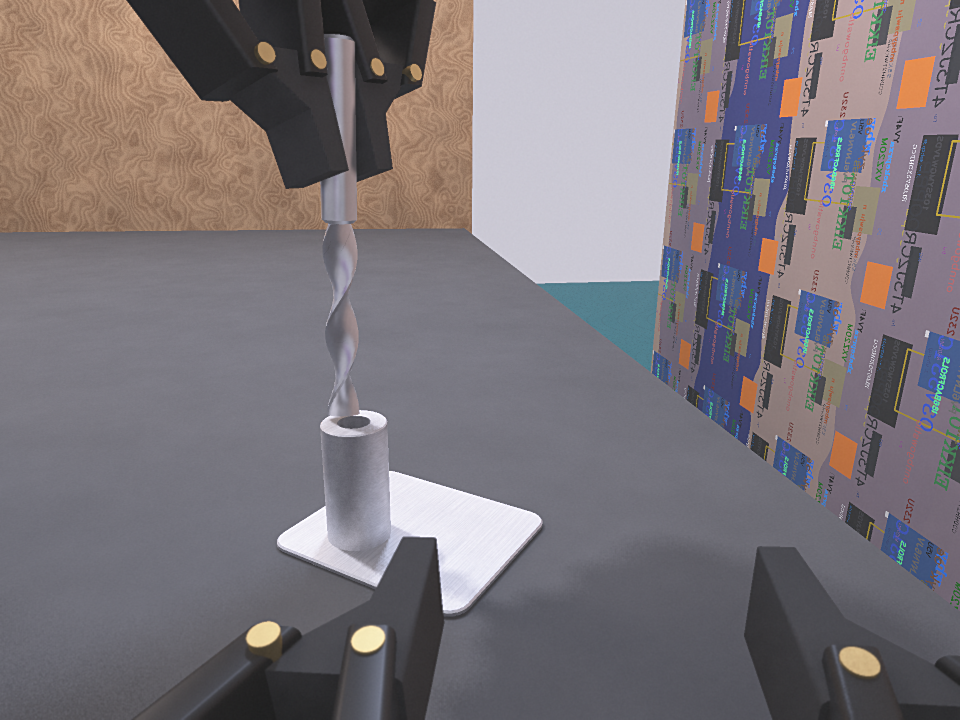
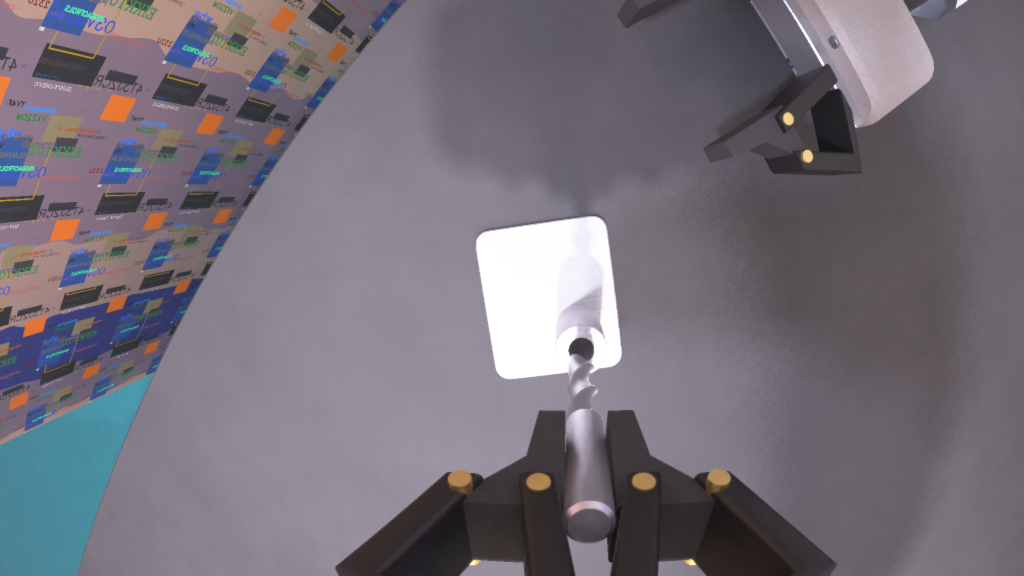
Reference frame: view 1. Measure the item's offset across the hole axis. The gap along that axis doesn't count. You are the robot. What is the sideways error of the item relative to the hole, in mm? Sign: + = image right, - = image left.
-3 mm
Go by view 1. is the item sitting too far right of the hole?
no
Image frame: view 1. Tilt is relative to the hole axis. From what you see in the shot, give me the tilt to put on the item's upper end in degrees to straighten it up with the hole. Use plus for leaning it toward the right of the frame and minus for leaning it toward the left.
-1.8°
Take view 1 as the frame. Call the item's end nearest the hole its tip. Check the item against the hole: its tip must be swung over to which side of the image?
Right
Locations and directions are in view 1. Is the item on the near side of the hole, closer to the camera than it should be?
No
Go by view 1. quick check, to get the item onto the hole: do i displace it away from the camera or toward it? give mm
toward the camera, 4 mm
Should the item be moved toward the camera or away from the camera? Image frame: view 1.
toward the camera
